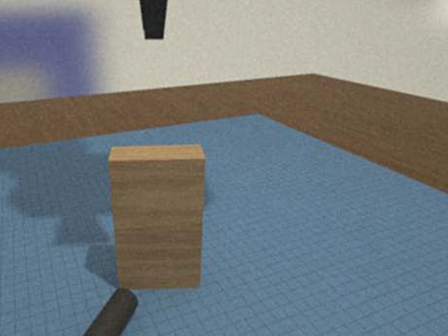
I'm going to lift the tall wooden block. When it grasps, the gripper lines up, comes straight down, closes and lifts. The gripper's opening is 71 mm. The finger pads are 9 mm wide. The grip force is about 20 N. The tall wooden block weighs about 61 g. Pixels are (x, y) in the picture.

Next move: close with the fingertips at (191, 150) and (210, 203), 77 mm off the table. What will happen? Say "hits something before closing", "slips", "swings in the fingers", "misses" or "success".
success
